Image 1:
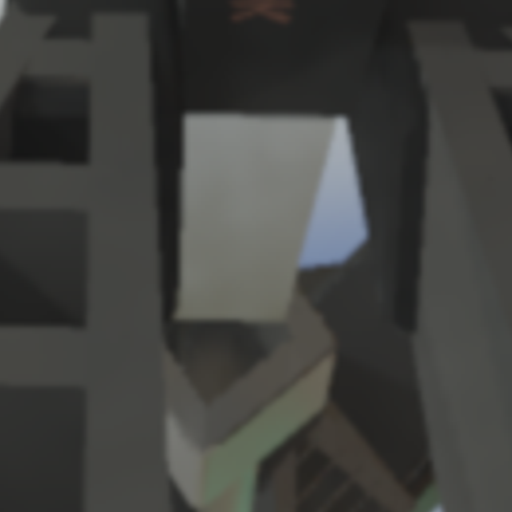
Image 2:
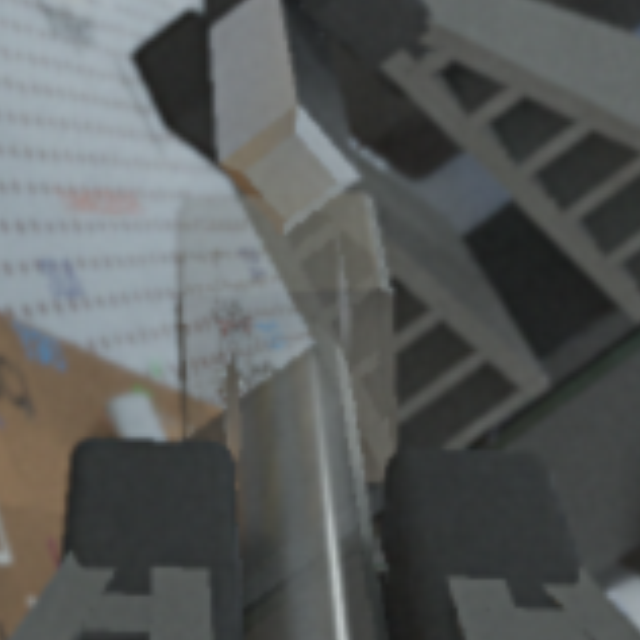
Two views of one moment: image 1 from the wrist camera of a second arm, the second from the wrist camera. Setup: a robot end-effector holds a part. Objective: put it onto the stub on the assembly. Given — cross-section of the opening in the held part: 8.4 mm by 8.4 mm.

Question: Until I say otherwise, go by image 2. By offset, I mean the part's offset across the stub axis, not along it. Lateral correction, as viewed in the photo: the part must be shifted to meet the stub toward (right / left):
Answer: Right

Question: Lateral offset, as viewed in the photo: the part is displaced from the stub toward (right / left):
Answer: Left

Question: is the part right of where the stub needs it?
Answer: no

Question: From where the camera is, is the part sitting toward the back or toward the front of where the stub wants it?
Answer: front

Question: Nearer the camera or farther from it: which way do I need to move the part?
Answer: Farther from it.

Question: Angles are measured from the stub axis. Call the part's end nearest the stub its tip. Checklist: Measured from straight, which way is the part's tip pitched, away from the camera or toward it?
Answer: The tip is pitched 2° toward the camera.

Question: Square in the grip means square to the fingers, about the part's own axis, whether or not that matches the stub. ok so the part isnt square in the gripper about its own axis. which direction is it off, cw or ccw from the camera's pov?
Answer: ccw
